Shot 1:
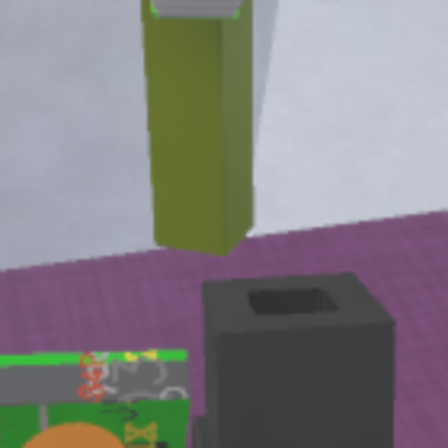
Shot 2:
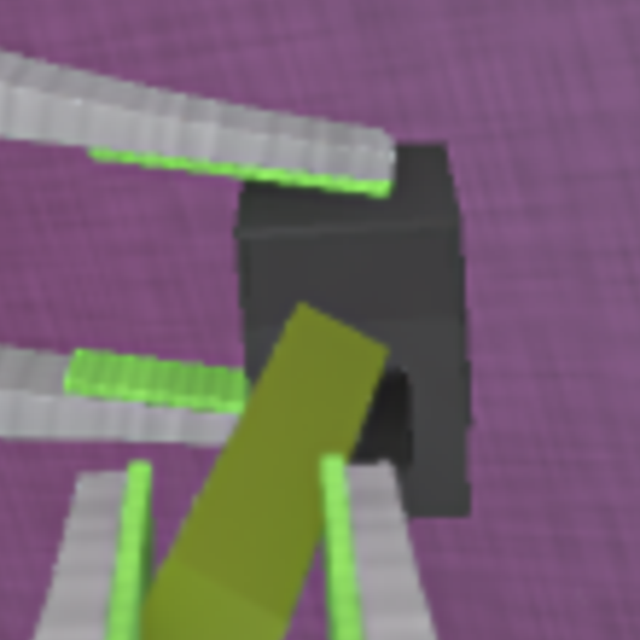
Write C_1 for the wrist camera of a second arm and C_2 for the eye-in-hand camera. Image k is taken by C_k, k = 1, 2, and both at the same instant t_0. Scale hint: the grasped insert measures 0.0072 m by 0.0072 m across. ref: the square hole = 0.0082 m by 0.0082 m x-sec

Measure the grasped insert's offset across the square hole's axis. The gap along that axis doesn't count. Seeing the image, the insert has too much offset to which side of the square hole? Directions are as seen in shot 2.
The left
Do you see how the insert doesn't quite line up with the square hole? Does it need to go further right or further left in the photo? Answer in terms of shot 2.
It needs to go further right.
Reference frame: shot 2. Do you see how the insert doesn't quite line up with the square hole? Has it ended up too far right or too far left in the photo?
It's ended up too far left.
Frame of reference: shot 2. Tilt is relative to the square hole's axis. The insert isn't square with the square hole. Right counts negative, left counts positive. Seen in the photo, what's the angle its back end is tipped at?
11°
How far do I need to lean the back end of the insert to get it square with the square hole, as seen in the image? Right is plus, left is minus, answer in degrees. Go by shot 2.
11°
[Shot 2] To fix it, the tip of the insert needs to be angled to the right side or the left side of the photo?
It needs to be angled to the left side.
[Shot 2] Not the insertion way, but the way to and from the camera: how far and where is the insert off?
8 mm too close to the camera
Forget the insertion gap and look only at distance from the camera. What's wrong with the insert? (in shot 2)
Too close to the camera.
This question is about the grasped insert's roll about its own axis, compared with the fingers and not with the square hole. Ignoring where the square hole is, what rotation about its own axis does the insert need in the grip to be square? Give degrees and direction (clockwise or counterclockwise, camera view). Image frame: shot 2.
26° counterclockwise
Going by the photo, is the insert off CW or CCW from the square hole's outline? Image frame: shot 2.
It's off 29° CW.
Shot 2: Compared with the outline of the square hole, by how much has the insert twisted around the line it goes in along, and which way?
Clockwise, 29°.
